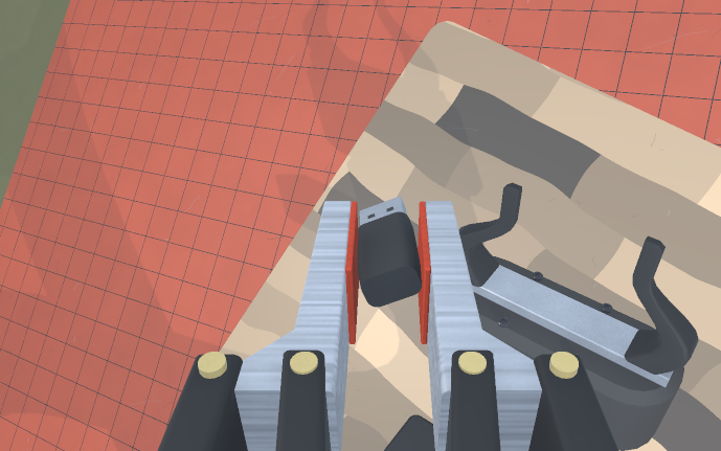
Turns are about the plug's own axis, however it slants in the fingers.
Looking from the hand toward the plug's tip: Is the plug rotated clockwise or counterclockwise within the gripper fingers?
counterclockwise
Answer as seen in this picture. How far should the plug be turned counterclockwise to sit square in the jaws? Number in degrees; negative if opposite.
-21
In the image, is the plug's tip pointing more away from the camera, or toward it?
away
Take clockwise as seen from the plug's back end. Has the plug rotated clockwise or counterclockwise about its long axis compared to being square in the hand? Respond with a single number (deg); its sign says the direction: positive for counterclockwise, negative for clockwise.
21
